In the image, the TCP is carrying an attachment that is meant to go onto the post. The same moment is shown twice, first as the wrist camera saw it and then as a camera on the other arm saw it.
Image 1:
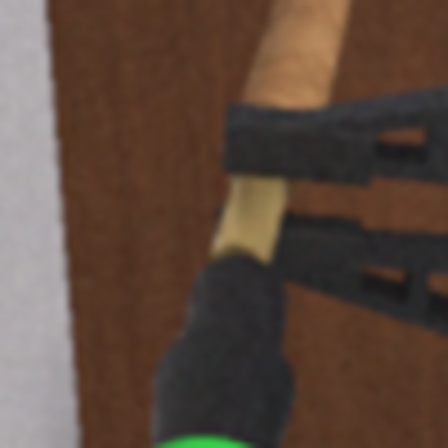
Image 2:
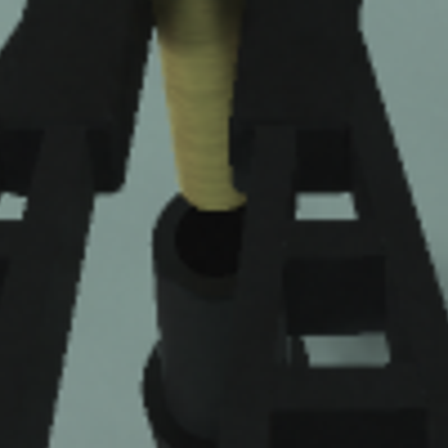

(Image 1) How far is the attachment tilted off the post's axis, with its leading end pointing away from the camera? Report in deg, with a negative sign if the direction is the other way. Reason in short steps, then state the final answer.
If it were straight, the attachment would be seen about 28° from end-on
It's seen about 26° from end-on
Its tail end leans 28 - 26 = 2° towards the camera, so its leading end points away from the camera
Answer: 2
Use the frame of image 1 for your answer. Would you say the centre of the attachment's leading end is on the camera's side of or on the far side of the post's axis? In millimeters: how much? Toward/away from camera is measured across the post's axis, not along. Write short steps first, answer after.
Image 1: leading end at [240, 296], post at [237, 270]
Image 2: leading end at [221, 234], post at [221, 170]
Let g be the gap along the axis, d the offset away from image 1's camera, and s the offset to the right in image 1
s ≈ 1.2 mm
In image 1 it looks 2.9 mm out along the axis: 0.46 g + 0.89 d - 0.01 s = 2.9
In image 2 it looks -0.6 mm across the axis (right is positive): 1.0 d - 0.04 s = -0.6
Solving: g = 7.4 mm, d = -0.6 mm
Answer: camera's side, 0.6 mm
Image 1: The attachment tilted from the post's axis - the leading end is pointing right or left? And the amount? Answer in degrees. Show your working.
Leading end at [240, 296]
30 mm back along its center line: [219, 425]
If it were straight, that would be at [203, 432]
The difference has a component of 14.0 px right
At about 9.93 px/mm, that's 14.0 / 9.93 = 1.4 mm
Its tail end leans asin(1.4 / 30) = 3° that way, so its leading end points left
Answer: left, 3°
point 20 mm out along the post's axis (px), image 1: [213, 350]
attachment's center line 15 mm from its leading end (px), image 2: [225, 333]
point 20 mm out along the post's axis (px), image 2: [235, 296]
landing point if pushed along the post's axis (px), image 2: [215, 185]
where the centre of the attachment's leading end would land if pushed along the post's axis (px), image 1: [248, 269]
